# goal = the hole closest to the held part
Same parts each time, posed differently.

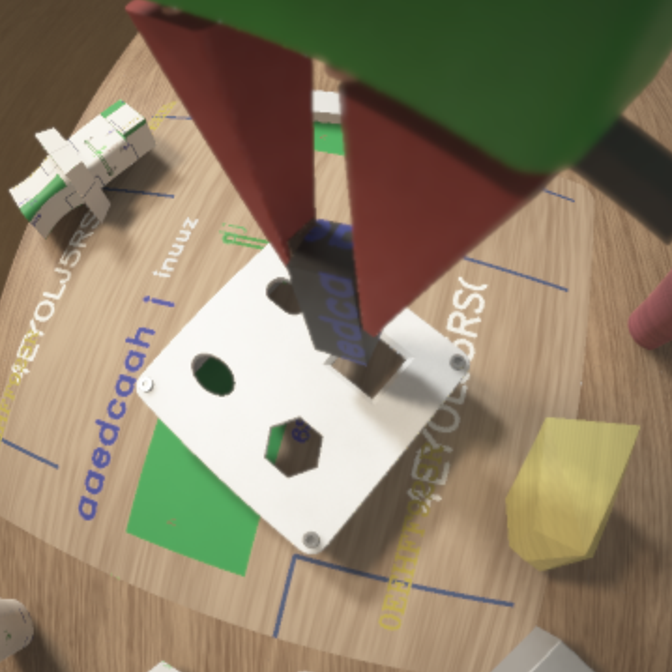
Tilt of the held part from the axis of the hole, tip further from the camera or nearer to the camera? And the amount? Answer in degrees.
10.9° nearer
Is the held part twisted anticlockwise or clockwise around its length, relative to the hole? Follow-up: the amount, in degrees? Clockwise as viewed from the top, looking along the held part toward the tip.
18.1° anticlockwise
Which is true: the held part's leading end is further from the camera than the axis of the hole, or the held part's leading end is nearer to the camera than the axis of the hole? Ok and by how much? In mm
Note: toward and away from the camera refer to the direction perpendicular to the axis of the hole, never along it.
3 mm further
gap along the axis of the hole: 17 mm

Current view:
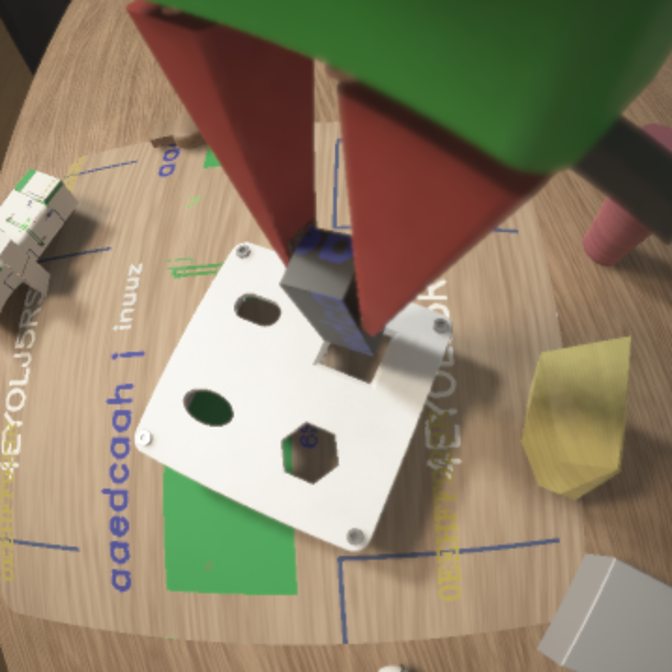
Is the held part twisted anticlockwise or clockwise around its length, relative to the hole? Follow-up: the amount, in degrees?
1.1° anticlockwise
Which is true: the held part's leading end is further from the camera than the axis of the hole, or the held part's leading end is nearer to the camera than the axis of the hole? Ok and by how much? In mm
3 mm further
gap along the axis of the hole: 15 mm

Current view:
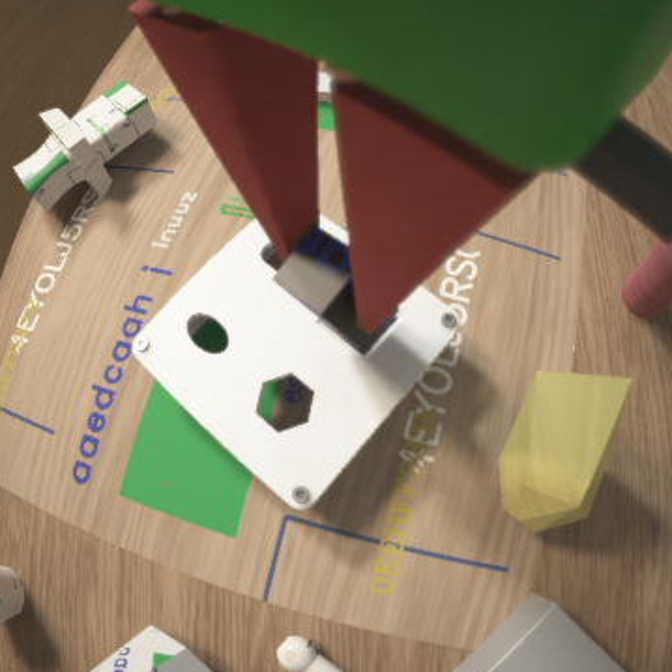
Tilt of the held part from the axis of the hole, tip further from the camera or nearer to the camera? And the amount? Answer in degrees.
6.4° further
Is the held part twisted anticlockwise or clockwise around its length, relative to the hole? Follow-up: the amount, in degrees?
0.0°
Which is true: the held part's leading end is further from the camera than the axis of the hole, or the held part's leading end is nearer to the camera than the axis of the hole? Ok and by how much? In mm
6 mm nearer
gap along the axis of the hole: 14 mm
